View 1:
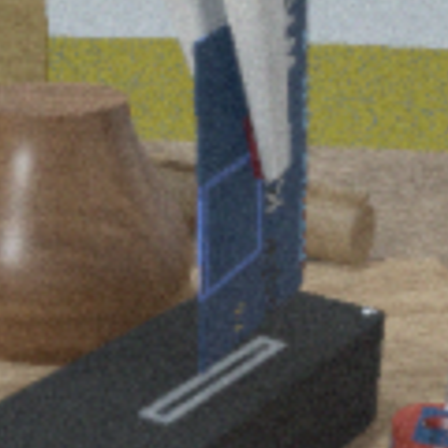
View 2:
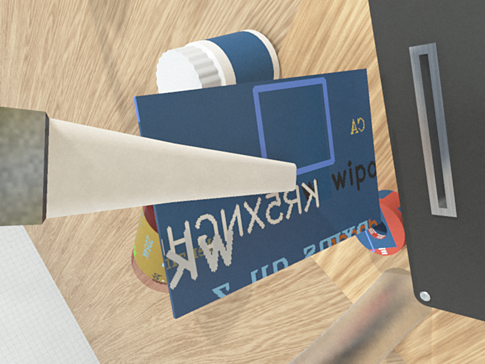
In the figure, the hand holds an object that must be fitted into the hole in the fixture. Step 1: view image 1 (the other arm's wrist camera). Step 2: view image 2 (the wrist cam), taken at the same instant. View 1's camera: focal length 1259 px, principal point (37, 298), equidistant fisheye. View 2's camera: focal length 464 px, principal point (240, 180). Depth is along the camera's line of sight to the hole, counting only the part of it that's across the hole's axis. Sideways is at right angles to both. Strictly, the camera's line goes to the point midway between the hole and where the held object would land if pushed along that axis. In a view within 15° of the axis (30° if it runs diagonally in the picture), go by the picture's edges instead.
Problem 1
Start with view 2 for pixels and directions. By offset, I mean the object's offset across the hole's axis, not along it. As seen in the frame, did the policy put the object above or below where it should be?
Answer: Above

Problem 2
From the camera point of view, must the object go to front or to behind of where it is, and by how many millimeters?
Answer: To front, 10.1 mm

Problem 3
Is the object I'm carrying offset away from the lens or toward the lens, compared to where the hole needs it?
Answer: It's offset away from the lens.

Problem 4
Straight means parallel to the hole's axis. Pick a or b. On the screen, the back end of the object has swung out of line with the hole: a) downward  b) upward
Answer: b

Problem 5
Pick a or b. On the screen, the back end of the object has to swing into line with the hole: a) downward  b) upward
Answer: a
